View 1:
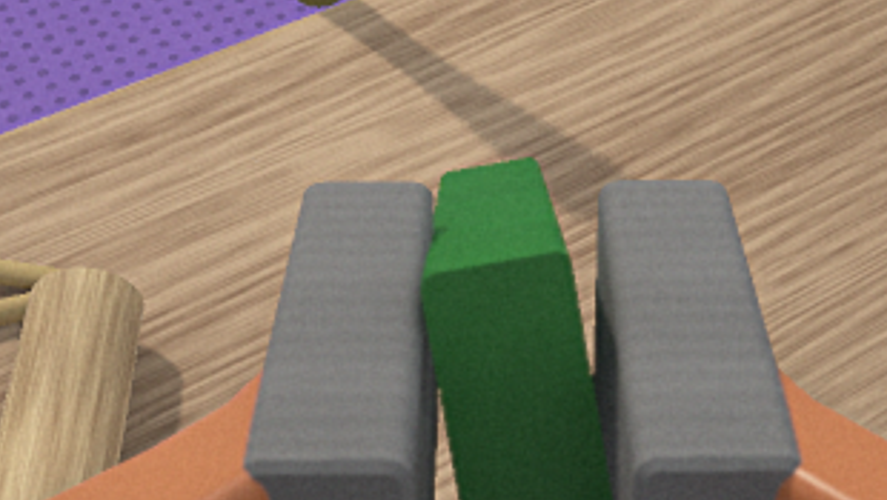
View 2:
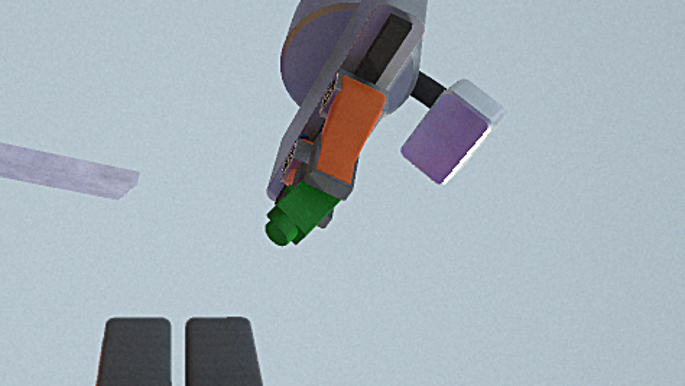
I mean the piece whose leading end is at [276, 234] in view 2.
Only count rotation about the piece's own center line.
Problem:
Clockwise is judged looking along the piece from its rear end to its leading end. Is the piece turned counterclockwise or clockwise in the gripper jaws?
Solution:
Counterclockwise
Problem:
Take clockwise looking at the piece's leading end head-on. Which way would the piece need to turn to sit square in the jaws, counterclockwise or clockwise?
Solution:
Counterclockwise
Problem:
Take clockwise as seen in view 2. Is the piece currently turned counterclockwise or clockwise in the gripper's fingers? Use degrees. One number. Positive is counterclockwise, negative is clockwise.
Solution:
-10
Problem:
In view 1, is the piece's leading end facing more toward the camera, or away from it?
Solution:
Away
